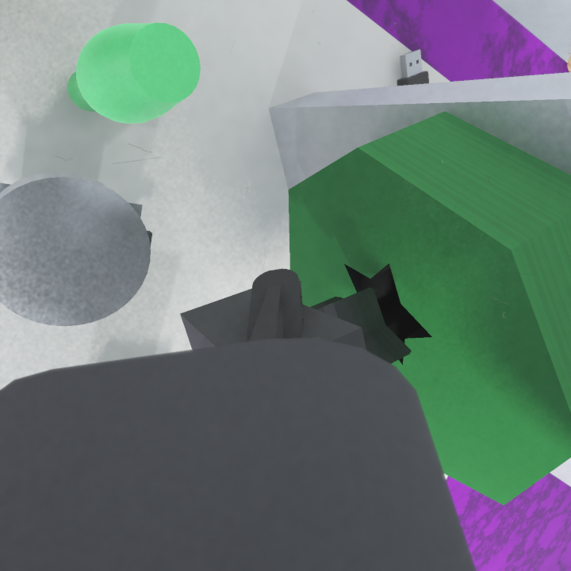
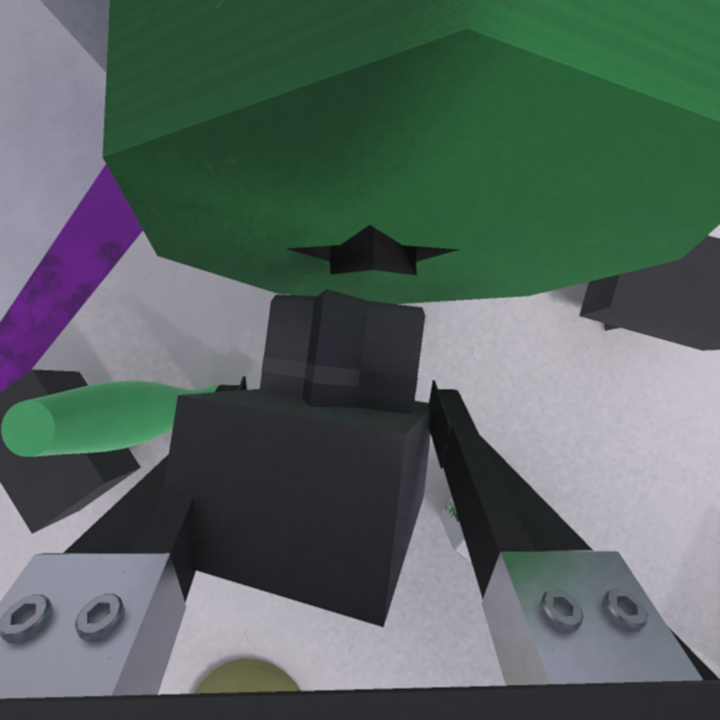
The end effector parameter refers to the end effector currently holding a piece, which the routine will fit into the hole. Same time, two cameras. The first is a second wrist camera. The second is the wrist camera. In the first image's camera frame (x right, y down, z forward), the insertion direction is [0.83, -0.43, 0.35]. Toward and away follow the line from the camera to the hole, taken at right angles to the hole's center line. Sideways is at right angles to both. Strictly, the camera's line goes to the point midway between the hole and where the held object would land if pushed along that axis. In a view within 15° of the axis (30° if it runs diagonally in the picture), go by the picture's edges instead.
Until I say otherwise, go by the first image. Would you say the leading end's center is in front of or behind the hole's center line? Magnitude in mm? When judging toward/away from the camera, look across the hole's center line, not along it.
In front, 11 mm
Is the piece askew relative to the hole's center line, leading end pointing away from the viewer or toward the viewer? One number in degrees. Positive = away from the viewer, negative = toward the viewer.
3
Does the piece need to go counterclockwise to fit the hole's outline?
No
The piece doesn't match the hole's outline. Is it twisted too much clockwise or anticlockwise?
anticlockwise
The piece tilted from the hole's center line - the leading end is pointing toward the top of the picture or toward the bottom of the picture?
Down
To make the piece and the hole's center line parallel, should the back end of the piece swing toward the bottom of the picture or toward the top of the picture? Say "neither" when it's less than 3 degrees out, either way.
Down
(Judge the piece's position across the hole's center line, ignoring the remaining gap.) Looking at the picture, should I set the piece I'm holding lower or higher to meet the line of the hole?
higher
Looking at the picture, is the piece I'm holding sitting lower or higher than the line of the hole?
lower
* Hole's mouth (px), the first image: (382, 310)
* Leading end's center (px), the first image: (372, 334)
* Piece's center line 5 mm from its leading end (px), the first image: (358, 341)
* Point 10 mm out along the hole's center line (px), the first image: (359, 324)
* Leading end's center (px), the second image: (352, 304)
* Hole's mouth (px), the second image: (372, 257)
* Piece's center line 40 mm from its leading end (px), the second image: (328, 488)
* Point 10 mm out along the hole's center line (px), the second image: (371, 298)
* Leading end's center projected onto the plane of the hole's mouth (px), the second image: (353, 242)
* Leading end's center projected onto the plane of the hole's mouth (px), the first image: (405, 313)
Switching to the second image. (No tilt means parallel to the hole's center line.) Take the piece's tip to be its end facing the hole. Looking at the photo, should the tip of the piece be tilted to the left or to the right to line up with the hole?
To the left.
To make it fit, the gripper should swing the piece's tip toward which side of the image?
Left
